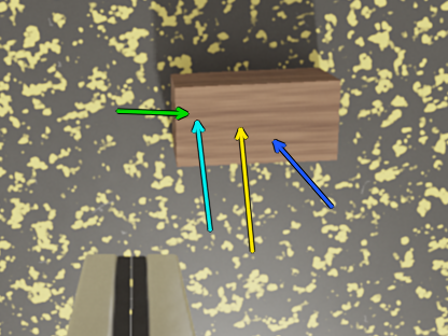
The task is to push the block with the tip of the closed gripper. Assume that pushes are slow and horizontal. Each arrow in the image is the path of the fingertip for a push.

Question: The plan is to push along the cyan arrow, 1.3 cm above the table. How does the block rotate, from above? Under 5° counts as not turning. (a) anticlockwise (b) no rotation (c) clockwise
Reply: c

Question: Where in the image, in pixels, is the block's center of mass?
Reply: [250, 115]

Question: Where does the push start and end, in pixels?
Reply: From [210, 230] to [197, 122]
